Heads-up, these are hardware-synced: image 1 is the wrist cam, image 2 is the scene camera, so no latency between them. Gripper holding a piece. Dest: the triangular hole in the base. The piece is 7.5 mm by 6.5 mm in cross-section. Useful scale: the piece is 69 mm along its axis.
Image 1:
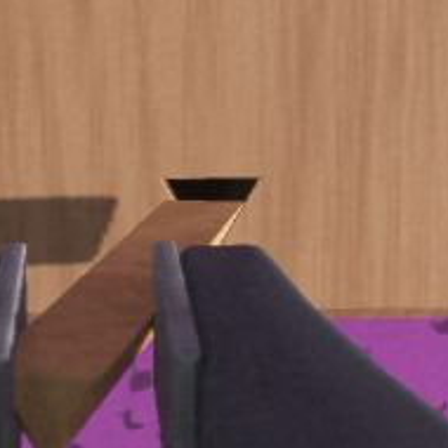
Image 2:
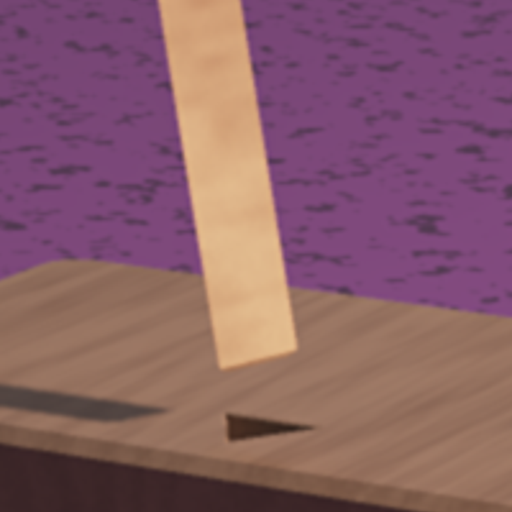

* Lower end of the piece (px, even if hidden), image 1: (205, 223)
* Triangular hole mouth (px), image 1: (210, 206)
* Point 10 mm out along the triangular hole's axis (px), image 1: (217, 222)
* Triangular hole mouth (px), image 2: (258, 427)
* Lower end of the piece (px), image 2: (246, 363)
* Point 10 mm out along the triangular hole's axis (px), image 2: (260, 310)
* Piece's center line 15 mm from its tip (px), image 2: (217, 186)
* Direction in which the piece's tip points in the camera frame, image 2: [0.17, 0.97, 0.17]
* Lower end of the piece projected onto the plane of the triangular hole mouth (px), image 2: (245, 427)
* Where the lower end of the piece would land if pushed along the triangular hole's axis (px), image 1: (201, 214)
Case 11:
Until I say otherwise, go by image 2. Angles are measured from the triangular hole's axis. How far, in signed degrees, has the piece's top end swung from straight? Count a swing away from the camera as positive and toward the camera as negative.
+5°
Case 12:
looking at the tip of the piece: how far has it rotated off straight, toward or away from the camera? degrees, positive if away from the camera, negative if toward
-5°
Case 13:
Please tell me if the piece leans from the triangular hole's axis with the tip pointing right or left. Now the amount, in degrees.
10° right
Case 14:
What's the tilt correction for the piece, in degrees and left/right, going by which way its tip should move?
10° left
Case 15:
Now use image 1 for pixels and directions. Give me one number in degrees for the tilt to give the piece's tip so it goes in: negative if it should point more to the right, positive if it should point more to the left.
+11°
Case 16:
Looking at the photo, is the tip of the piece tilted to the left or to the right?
To the right.
